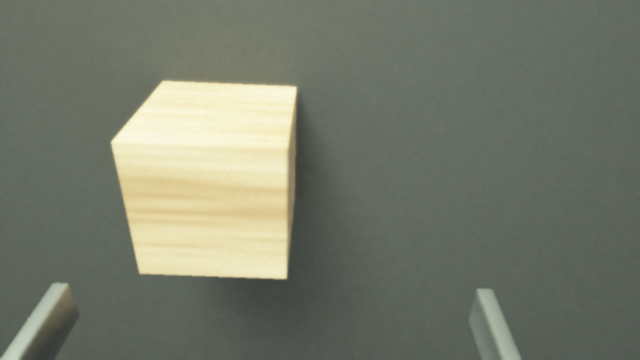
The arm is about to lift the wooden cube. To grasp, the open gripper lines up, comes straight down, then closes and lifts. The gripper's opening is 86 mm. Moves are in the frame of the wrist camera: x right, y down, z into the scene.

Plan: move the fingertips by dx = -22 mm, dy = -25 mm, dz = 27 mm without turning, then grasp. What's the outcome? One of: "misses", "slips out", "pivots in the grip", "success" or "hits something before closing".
success

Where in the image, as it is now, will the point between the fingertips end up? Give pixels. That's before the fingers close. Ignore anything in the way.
[202, 185]

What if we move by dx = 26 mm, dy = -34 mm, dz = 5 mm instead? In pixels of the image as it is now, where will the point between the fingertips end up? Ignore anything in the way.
[389, 147]

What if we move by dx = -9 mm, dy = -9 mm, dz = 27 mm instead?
[252, 242]

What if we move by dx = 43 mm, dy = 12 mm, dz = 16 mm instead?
[451, 330]
